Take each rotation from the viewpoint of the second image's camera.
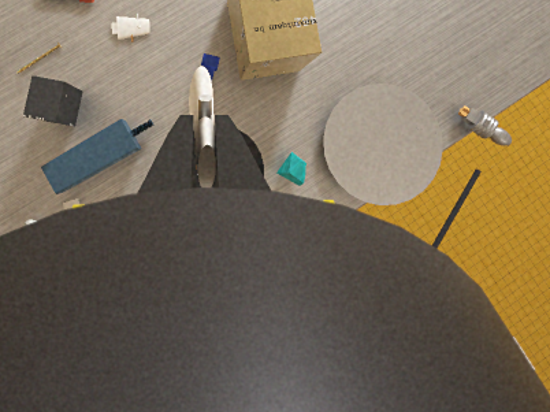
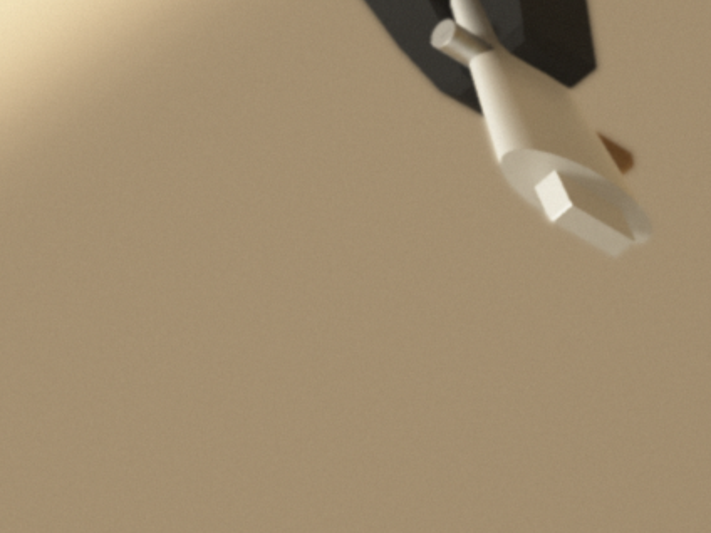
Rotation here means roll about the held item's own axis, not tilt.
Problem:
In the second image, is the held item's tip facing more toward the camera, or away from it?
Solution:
toward
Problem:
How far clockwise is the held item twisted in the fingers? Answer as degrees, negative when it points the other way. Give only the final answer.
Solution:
-1.3
